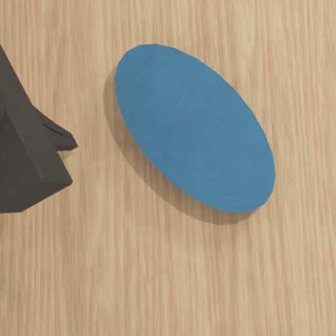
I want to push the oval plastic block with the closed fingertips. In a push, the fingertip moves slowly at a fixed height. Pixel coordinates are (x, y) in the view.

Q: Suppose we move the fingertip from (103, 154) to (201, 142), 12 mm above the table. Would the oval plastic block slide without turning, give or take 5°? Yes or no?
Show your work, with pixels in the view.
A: In the view, it goes mostly right.
The center of mass is at (195, 128).
The push's line passes below the center of mass.
Pushing right, below the center of mass, turns it counterclockwise.
Answer: No
